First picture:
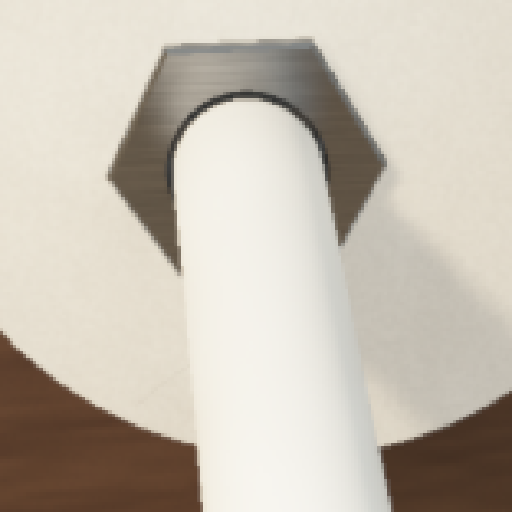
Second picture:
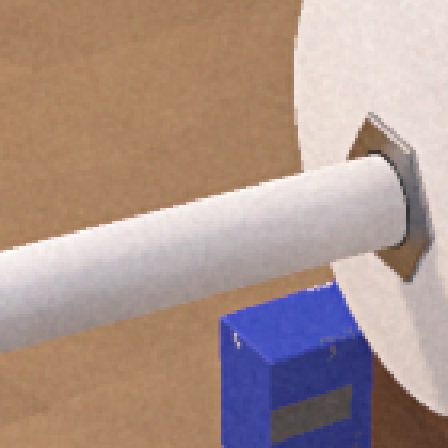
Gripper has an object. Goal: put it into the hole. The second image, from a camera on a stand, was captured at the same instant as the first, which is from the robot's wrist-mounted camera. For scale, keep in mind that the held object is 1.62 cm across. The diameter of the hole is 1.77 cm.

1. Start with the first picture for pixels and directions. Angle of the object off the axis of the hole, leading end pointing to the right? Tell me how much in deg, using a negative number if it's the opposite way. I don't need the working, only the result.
0

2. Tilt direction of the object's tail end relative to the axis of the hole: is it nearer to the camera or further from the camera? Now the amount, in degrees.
0°

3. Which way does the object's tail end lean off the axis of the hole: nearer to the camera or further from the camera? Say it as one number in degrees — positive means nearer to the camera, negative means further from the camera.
0

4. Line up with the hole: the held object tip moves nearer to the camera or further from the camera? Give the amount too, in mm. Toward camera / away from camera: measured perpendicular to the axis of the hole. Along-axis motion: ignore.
nearer, 0.1 mm
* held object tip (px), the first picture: (248,175)
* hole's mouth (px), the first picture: (248,173)
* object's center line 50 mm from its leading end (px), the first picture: (285,434)
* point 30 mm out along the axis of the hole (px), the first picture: (269,318)
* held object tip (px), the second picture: (384,200)
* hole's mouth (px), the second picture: (384,199)
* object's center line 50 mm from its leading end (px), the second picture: (126,269)
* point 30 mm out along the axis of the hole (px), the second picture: (232,240)
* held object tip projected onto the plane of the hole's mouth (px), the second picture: (384,199)
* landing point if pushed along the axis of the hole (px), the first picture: (248,174)
